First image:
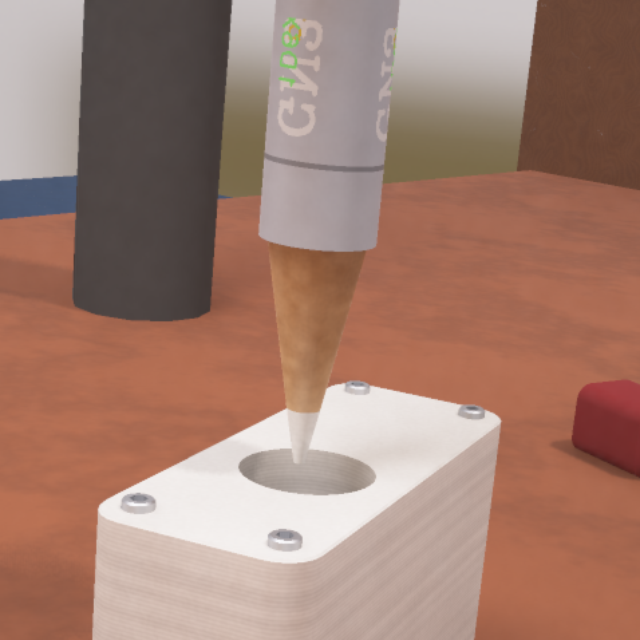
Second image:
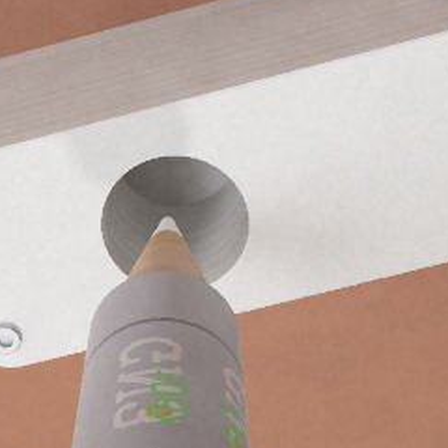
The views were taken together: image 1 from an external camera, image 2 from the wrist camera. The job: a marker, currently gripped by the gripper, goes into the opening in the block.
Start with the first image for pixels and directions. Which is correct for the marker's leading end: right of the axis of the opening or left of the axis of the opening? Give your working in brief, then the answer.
Leading end at [299, 462], opening at [307, 470]
Gap along the axis ≈ 1.3 mm
Pushed straight in, it lands at [298, 470]
Its miss has a component of 9.4 px left
Scale that way ≈ 6.58 px/mm
Offset = 9.4 / 6.58 = 1.4 mm
So: Left
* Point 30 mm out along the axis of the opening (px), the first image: [324, 279]
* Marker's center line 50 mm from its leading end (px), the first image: [326, 132]
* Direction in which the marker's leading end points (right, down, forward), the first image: [-0.11, 0.96, 0.27]
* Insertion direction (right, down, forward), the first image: [-0.11, 0.96, 0.27]
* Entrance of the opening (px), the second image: [175, 225]
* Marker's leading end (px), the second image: [167, 222]
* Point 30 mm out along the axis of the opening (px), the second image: [173, 323]
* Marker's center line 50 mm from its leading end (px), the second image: [162, 412]
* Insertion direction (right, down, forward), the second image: [-0.01, -0.36, 0.93]
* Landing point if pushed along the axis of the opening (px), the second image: [167, 218]
